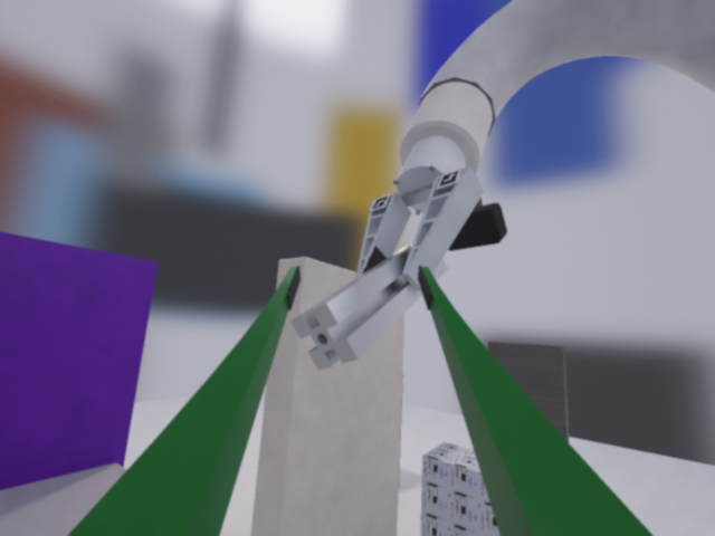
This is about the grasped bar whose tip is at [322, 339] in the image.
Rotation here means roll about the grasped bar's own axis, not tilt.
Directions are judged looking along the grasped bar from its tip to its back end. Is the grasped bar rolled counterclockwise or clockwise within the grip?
Counterclockwise
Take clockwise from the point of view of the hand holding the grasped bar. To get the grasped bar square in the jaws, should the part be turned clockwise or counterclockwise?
Counterclockwise
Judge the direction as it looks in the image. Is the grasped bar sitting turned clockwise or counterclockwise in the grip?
Counterclockwise
